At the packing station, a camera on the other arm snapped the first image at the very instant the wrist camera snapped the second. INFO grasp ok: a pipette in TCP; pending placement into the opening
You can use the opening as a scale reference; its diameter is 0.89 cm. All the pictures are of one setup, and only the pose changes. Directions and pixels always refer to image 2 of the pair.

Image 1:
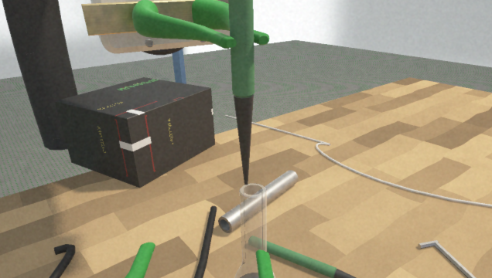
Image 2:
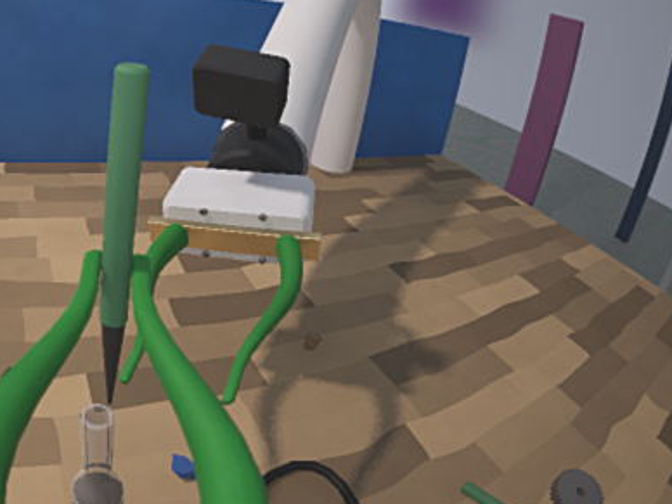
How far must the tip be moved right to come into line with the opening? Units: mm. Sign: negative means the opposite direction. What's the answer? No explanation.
-4.4

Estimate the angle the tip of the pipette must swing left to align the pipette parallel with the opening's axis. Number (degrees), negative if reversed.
0

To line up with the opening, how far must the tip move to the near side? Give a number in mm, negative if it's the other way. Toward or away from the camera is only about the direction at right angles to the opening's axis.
2.3

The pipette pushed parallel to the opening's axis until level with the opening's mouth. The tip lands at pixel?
[109, 411]

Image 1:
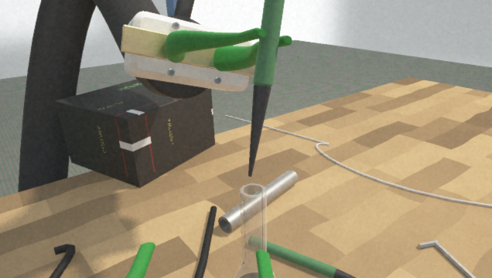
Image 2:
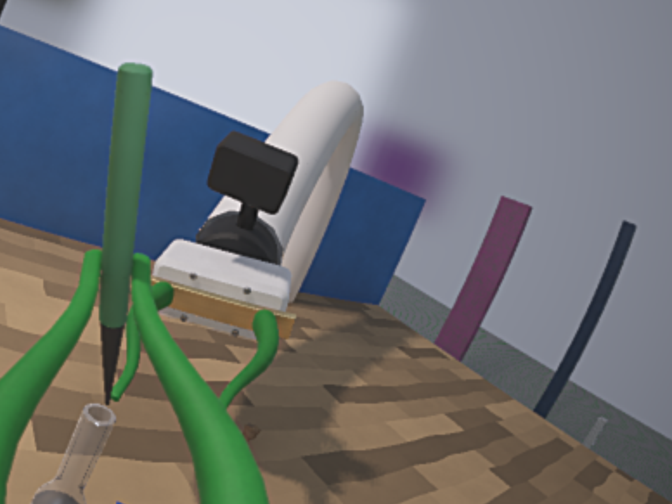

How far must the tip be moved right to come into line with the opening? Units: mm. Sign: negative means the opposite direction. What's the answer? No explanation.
-1.0

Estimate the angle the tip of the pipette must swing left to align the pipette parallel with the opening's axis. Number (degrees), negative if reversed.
12

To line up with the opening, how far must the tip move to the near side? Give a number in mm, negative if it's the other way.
-1.2

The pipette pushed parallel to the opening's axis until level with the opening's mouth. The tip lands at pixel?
[101, 416]

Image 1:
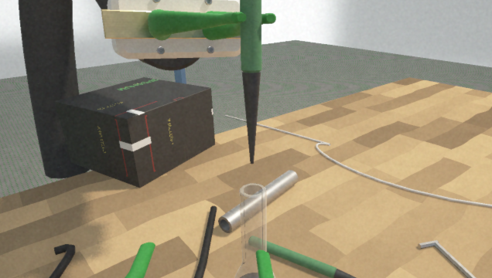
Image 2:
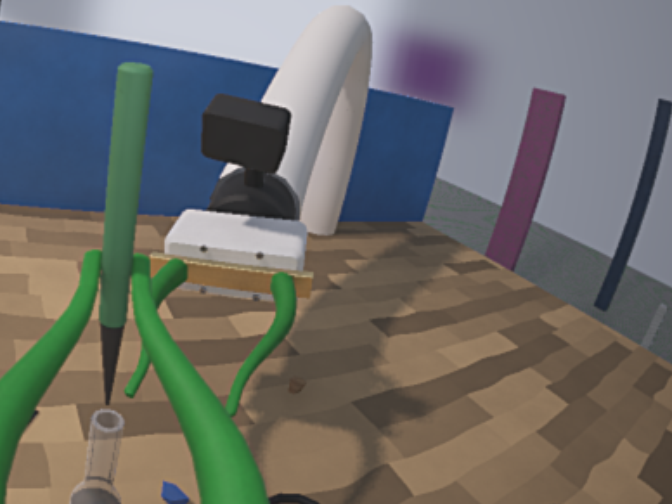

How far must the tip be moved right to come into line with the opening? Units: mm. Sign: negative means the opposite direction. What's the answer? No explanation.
1.1

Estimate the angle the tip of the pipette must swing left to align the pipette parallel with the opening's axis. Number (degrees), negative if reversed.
3

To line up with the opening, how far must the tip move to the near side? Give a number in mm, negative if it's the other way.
-3.4

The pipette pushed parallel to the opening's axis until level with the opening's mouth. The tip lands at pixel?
[104, 425]
